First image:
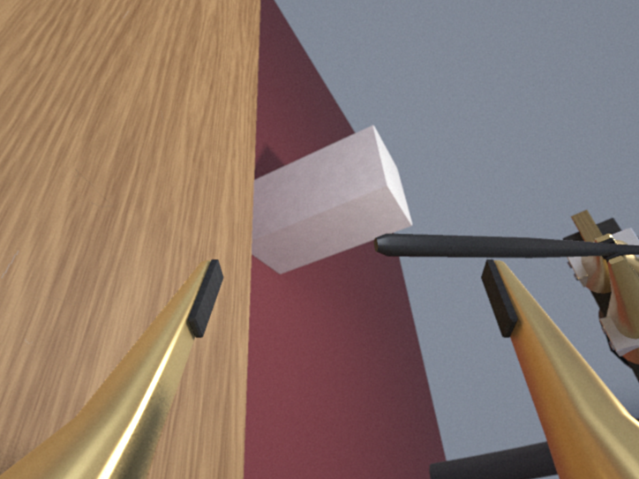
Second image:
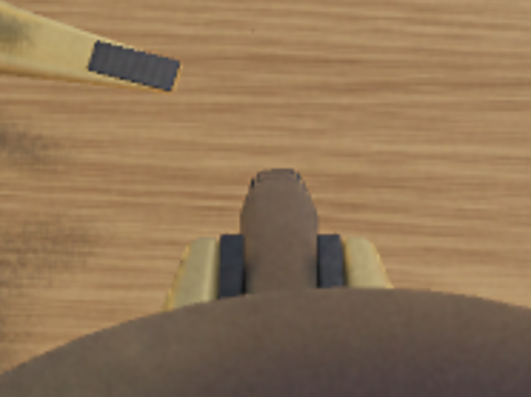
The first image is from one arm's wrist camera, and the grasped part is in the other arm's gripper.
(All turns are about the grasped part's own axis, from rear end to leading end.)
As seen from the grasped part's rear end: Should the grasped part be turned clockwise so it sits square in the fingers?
yes

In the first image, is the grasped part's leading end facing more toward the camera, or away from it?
toward

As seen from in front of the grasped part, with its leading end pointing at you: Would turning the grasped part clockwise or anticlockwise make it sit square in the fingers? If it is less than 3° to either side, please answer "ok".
anticlockwise

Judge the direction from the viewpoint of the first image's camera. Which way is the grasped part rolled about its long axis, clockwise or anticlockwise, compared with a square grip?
clockwise

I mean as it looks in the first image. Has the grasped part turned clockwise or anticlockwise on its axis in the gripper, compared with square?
clockwise
